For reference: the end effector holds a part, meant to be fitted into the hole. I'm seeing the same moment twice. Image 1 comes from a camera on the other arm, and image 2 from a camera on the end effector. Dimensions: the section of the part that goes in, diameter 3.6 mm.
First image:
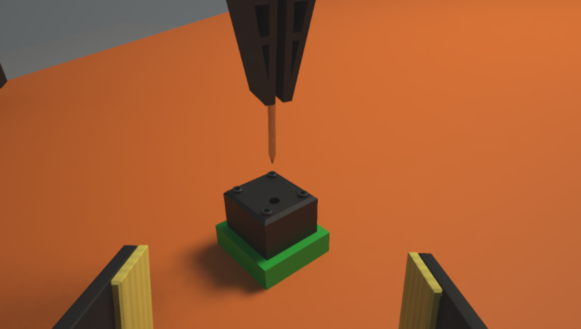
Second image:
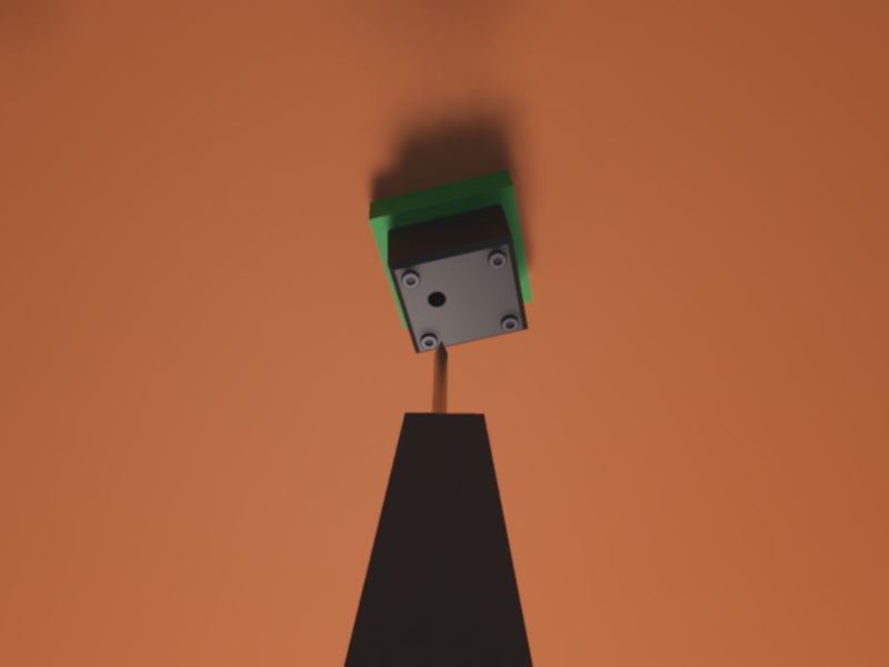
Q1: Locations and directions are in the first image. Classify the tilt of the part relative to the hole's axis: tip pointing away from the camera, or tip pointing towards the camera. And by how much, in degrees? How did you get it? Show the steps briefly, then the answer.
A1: Tip at (272,163)
20 mm back along its center line: (271,126)
If it were straight, that would be at (270,124)
The difference has a component of 1.4 px towards the camera
At about 0.92 px/mm, that's 1.4 / 0.92 = 1.5 mm
Its tail end leans asin(1.5 / 20) = 4° that way, so its tip points away from the camera
=> 4 degrees away
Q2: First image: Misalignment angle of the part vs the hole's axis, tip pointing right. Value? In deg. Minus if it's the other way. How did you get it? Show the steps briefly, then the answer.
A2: Tip at (272,163)
20 mm back along its center line: (271,126)
If it were straight, that would be at (270,124)
The difference has a component of 1.3 px right
At about 2.24 px/mm, that's 1.3 / 2.24 = 0.6 mm
Its tail end leans asin(0.6 / 20) = 2° that way, so its tip points left
=> -2
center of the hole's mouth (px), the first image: (274,200)
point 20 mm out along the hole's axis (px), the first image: (272,166)
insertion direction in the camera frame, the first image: [0.02, 0.86, 0.50]
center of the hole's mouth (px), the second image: (436,299)
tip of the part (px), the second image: (441,342)
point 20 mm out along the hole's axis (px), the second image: (441,339)
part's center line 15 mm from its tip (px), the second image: (440,377)
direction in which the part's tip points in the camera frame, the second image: [0.01, -0.58, 0.82]
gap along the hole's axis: 21.6 mm
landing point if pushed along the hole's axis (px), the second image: (436,299)
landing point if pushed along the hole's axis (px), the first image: (274,200)
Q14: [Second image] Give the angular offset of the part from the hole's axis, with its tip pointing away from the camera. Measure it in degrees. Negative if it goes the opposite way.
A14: 1
